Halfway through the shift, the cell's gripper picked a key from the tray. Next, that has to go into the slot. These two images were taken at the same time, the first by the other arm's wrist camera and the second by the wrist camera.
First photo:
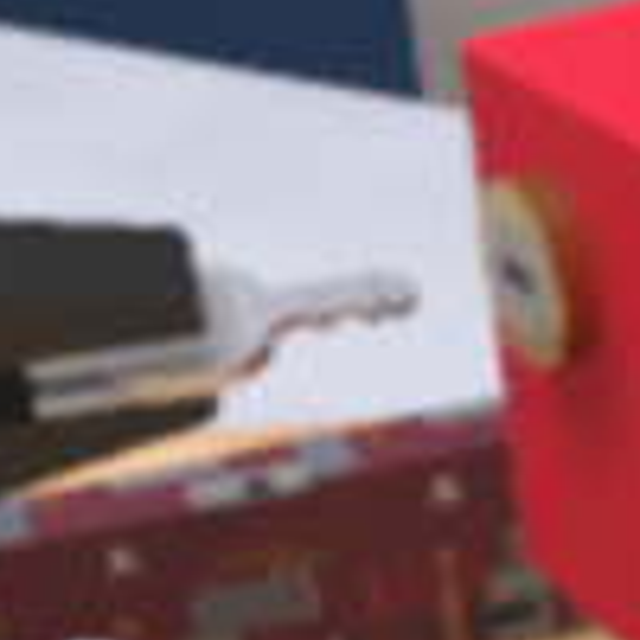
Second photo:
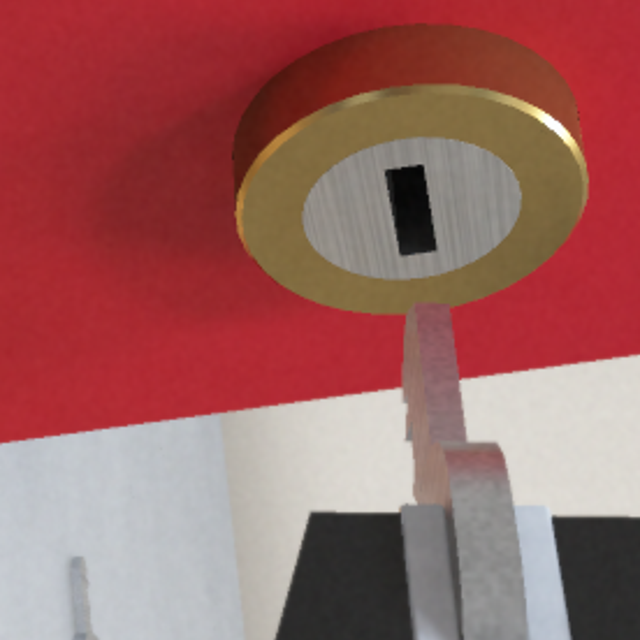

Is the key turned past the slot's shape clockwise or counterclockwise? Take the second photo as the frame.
clockwise

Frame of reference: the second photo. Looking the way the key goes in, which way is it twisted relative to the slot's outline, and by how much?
Clockwise, 13°

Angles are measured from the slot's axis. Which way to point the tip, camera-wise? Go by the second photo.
Toward the camera.

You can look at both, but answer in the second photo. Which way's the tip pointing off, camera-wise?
Away from the camera.

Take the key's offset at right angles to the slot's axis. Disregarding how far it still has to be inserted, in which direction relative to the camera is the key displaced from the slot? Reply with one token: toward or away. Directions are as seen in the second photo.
toward

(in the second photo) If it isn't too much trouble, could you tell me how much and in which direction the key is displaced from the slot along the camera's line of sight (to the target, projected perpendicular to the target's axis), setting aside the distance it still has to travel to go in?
3.1 mm toward the camera
